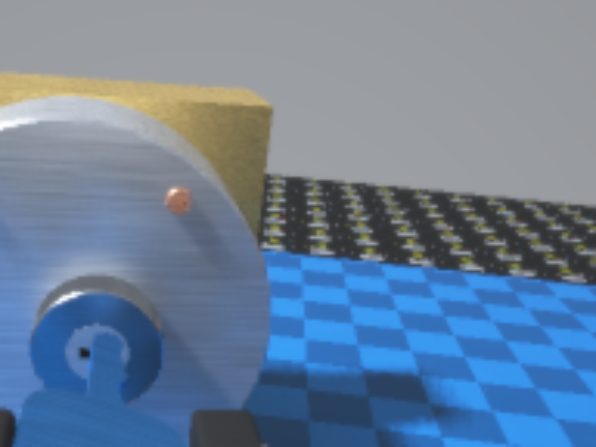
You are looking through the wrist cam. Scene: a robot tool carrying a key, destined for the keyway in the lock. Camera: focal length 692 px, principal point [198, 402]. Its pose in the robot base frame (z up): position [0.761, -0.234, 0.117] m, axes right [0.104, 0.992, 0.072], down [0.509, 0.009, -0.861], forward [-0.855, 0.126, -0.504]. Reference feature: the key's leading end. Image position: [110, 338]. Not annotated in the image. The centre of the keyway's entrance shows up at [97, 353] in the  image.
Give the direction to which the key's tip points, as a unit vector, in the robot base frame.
[-1.00, 0.02, 0.01]

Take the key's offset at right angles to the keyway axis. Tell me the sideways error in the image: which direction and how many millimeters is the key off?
Right, 2.6 mm

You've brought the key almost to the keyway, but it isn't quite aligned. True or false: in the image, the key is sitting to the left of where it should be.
False

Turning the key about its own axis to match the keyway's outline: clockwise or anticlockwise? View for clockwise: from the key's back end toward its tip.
anticlockwise

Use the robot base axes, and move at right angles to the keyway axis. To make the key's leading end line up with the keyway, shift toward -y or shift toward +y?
-y

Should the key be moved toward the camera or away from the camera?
away from the camera

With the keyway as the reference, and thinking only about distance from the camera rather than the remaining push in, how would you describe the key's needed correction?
Further from the camera

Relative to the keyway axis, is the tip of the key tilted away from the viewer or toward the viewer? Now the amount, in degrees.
0°

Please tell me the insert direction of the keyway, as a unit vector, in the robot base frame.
[-1.00, 0.00, 0.00]

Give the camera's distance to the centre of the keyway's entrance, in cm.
14.8 cm

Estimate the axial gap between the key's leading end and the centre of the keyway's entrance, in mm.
5.4 mm

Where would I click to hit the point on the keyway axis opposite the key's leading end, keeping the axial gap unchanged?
[96, 365]

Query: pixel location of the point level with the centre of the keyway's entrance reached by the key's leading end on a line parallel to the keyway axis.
[110, 326]

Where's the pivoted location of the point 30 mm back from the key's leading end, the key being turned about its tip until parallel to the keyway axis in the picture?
[109, 416]

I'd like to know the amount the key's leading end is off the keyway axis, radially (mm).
6.8 mm
